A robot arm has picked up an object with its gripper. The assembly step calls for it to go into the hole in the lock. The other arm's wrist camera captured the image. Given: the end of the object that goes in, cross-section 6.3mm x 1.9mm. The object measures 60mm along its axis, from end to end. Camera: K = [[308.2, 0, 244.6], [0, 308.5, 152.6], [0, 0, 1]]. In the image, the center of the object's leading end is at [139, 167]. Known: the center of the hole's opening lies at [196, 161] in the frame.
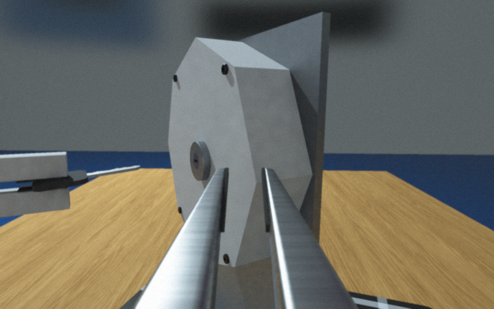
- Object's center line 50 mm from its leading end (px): [53, 181]
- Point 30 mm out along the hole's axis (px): [154, 165]
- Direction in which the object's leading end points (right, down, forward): [0.86, -0.14, 0.49]
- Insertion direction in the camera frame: [0.88, -0.08, 0.48]
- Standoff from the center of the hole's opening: 40.0 mm
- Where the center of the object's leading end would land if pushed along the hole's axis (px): [196, 161]
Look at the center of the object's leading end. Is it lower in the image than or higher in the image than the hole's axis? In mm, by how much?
Lower, 0.3 mm
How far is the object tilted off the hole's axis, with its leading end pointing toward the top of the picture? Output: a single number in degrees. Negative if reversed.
3.7
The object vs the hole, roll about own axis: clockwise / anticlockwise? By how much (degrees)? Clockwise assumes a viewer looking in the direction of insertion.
Unclear from this view: somewhere between 14.0 deg clockwise and 36.0 deg anticlockwise. I'd look again from closer, or from another side.
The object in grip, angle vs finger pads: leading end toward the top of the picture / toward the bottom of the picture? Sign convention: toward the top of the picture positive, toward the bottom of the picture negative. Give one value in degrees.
4.7
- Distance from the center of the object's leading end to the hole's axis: 0.8 mm
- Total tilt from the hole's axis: 3.8 deg
